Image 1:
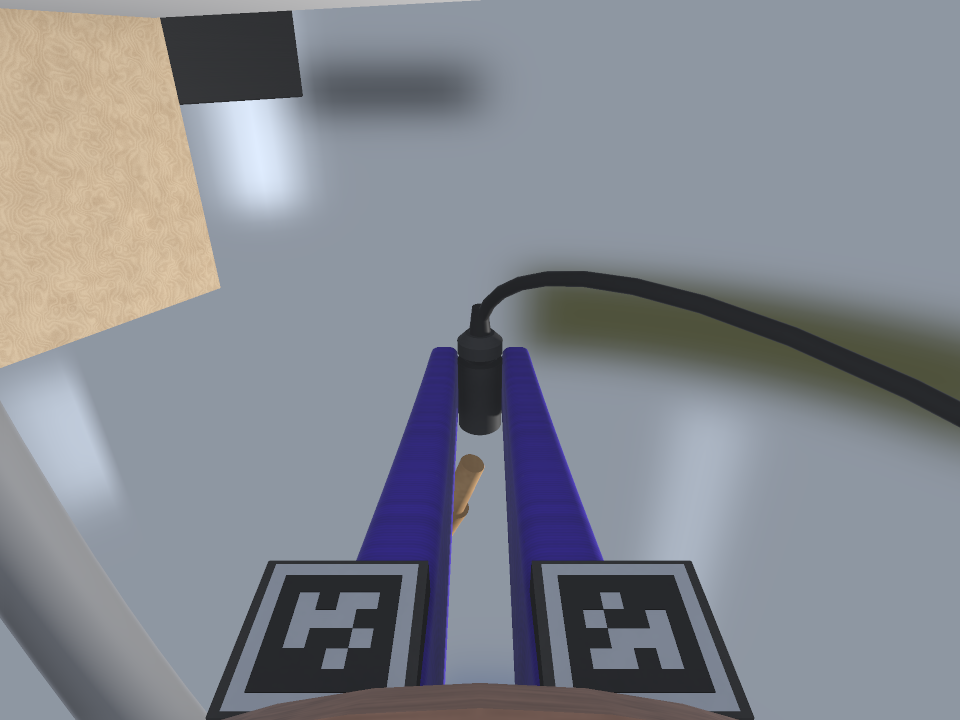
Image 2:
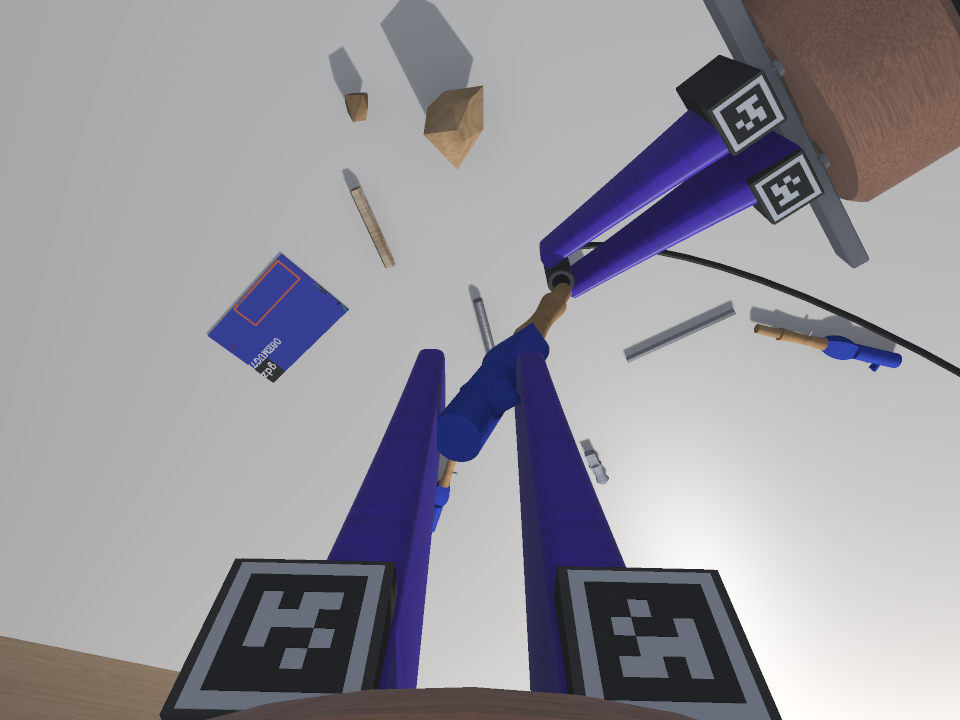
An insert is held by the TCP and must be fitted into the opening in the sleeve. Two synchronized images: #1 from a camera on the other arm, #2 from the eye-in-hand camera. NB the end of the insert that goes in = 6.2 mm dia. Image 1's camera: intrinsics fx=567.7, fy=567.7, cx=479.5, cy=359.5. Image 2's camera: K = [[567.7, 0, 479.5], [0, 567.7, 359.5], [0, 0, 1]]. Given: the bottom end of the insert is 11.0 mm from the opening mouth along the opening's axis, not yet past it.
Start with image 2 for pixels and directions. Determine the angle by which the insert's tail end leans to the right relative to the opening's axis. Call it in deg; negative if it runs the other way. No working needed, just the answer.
-15
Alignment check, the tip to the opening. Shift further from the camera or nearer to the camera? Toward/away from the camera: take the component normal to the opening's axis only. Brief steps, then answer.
Image 2: tip at [563, 291], opening at [561, 282]
Image 1: tip at [472, 463], opening at [479, 424]
Let g be the gap along the axis, d the offset away from image 2's camera, and s the offset to the right in image 2
s ≈ 0.0 mm
In image 2 it looks 3.1 mm out along the axis: 0.44 g + 0.9 d = 3.1
In image 1 it looks 9.5 mm out along the axis: 0.83 g - 0.22 d + 0.52 s = 9.5
Solving: g = 10.9 mm, d = -1.9 mm
Answer: further
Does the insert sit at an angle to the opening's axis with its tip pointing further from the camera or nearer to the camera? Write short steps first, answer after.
Tip at [563, 291]
50 mm back along its center line: [526, 341]
If it were straight, that would be at [583, 371]
The difference has a component of 36.8 px nearer to the camera
At about 3.1 px/mm, that's 36.8 / 3.1 = 11.9 mm
Its tail end leans asin(11.9 / 50) = 14° that way, so its tip points further from the camera
Answer: further
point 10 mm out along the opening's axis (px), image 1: [479, 458]
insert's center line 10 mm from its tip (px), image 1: [460, 489]
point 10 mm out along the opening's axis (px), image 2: [564, 294]
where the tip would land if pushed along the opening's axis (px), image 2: [559, 278]
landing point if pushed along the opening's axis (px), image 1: [472, 425]
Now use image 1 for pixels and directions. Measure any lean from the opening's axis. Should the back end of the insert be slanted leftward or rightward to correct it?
It should be slanted rightward.
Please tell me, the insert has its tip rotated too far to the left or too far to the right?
Too far to the right.
